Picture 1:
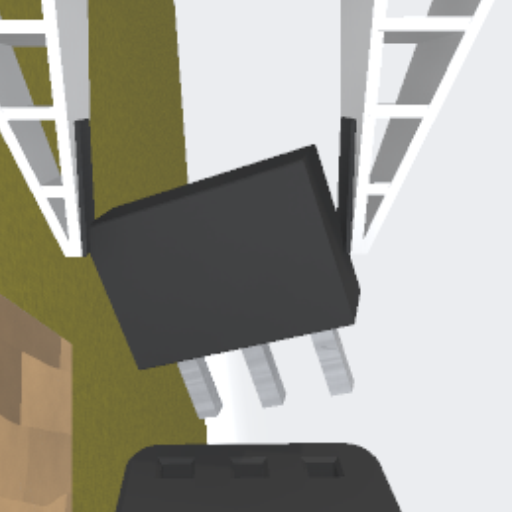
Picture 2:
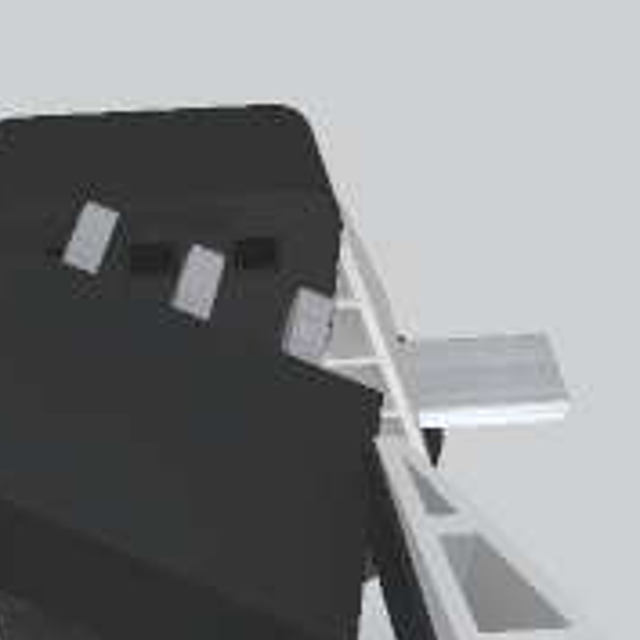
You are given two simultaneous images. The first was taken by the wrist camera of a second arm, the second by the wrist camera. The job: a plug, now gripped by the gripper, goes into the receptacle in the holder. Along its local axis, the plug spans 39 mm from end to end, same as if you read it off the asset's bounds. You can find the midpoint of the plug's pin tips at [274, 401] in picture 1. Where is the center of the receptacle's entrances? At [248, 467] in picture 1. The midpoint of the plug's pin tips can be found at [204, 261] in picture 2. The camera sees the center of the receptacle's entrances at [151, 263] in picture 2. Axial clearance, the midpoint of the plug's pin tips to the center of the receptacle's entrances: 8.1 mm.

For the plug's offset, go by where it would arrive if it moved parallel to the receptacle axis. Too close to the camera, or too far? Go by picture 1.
Too far.
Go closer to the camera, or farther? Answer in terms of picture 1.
Closer.
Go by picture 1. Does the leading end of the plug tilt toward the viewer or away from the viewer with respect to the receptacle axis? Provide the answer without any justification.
Away
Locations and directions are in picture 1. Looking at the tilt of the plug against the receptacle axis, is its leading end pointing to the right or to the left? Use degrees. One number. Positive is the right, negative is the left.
19
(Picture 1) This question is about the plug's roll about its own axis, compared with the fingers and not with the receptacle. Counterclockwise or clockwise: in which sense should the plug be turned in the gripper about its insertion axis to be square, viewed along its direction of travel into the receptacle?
Counterclockwise
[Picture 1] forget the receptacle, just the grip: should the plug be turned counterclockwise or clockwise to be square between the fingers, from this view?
counterclockwise
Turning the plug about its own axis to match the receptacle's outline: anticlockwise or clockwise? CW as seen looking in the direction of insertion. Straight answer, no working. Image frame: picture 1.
Anticlockwise
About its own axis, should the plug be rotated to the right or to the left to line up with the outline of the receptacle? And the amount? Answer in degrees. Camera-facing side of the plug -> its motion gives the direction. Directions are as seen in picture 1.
Right, 16°
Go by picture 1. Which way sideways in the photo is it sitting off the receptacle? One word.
right
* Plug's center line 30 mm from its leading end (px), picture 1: [215, 239]
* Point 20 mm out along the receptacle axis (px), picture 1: [249, 352]
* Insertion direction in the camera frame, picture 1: [0.01, 0.96, 0.26]
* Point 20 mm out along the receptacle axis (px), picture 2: [171, 402]
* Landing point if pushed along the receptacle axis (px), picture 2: [194, 210]
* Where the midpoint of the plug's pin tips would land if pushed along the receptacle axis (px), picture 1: [274, 443]
